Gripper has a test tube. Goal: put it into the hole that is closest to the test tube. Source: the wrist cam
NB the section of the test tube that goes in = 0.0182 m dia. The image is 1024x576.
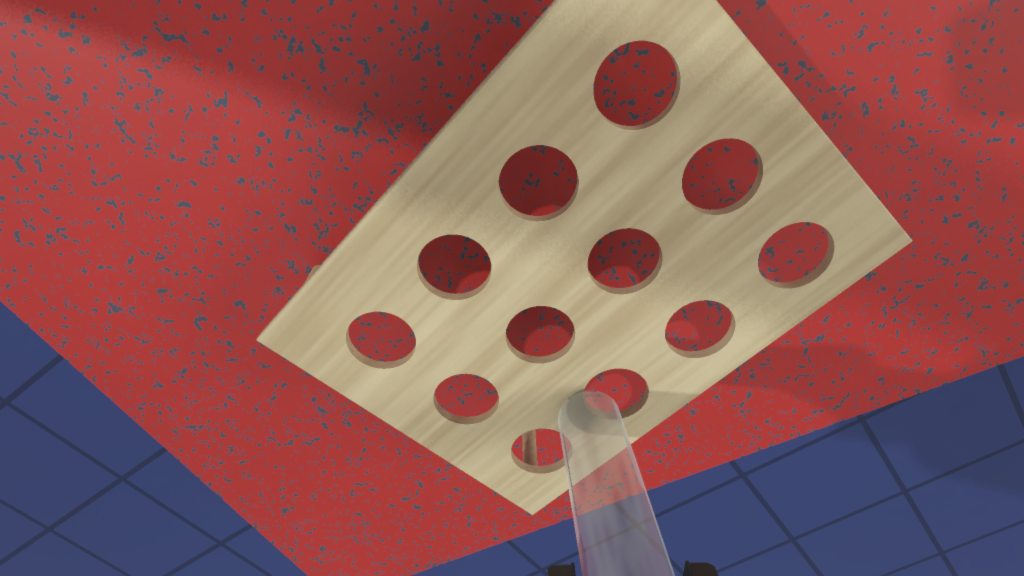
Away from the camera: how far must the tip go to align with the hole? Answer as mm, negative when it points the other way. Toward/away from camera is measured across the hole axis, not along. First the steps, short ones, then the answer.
Tip at (588, 415), hole at (615, 394)
Gap along the axis ≈ 2.9 mm
Pushed straight in, it lands at (587, 409)
Its miss has a component of 9.0 px away from the camera
Scale that way ≈ 2.57 px/mm
Offset = 9.0 / 2.57 = 3.5 mm
Answer: -3.5
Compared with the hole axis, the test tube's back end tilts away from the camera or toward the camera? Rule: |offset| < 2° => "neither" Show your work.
If it were straight, the test tube would be seen about 43° from end-on
It's seen about 33° from end-on
Its back end leans 43 - 33 = 10° toward the camera, so its tip points away from the camera
Answer: Toward
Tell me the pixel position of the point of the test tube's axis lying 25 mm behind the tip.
(601, 468)
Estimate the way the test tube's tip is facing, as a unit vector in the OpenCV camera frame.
[-0.02, -0.35, 0.94]
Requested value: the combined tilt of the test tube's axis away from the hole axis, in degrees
10°
